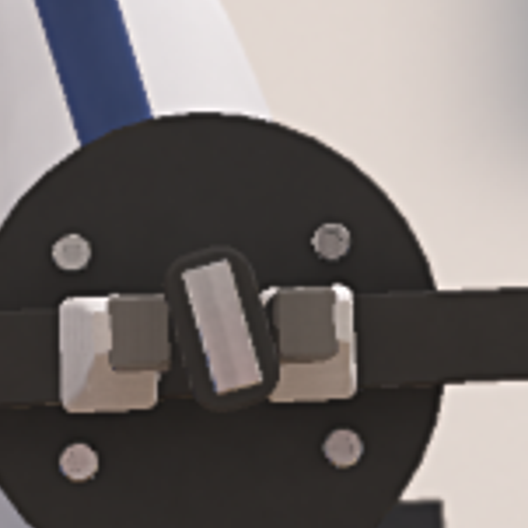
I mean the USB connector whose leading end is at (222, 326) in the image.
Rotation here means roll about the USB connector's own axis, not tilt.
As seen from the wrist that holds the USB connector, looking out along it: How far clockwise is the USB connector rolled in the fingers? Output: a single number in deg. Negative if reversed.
13

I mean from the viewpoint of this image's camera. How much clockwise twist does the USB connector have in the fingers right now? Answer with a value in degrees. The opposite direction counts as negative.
-13

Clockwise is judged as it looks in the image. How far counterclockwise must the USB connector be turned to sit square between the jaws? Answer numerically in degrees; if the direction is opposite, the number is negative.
-13

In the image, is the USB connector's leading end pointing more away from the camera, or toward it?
Toward

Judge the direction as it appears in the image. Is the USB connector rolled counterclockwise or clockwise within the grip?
Counterclockwise
